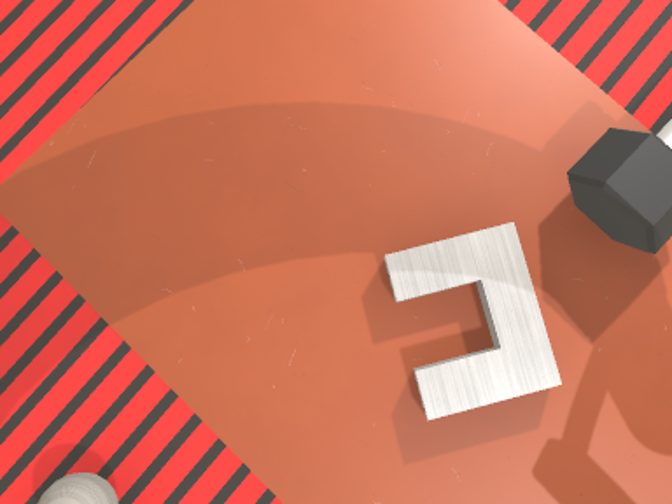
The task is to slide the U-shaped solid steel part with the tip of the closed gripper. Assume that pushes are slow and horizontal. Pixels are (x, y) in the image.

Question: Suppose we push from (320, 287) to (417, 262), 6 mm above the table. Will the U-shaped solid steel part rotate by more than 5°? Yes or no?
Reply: Yes
